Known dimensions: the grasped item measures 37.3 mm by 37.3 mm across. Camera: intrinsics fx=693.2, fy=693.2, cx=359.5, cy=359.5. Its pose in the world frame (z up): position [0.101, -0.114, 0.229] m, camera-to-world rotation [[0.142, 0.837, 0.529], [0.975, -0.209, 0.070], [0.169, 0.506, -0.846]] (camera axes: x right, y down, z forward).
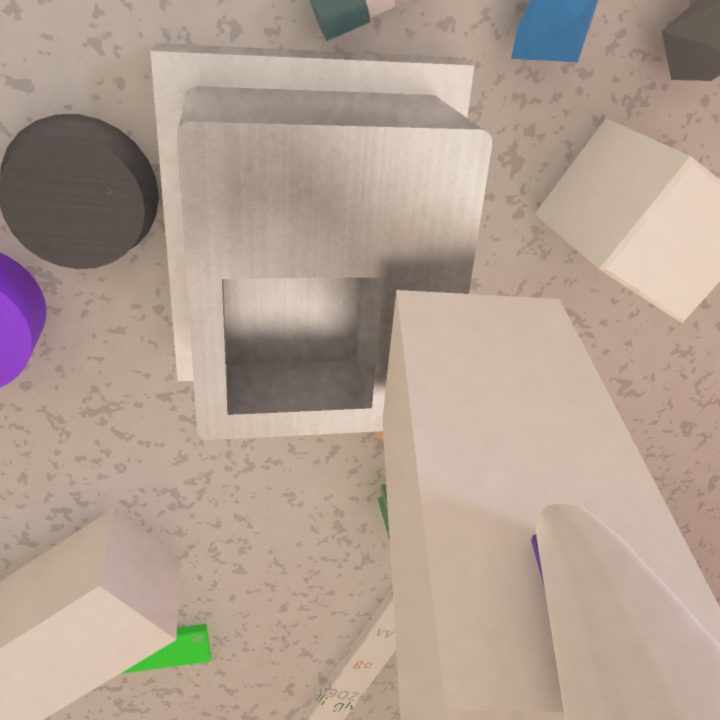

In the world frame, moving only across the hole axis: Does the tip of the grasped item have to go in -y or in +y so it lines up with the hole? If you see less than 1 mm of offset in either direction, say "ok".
-y
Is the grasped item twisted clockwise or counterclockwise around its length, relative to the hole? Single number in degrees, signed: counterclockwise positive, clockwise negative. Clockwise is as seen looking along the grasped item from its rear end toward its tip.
0
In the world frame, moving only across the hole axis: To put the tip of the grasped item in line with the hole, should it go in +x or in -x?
-x
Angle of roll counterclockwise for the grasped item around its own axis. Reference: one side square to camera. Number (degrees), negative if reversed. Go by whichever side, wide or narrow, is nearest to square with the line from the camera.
-20
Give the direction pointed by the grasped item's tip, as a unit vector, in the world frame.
[-0.03, 0.16, -0.99]
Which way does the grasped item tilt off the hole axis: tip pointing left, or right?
Right
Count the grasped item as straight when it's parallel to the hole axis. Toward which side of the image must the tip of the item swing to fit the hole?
Left
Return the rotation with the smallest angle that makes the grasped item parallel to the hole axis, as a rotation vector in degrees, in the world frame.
[-9, -2, 0]
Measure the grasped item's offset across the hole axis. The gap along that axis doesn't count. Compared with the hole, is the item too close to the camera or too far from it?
Too far
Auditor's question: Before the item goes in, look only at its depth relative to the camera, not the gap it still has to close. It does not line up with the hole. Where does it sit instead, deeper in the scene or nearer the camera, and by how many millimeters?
Deeper in the scene, 14.2 mm
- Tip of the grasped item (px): (465, 362)
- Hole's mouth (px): (302, 348)
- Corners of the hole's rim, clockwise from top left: (221, 279), (383, 277), (372, 408), (227, 415)
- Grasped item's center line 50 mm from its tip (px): (504, 516)
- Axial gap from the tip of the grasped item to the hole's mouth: 10.9 mm
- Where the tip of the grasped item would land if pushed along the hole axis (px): (453, 340)
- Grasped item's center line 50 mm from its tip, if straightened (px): (548, 503)
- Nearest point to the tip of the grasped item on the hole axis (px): (307, 371)
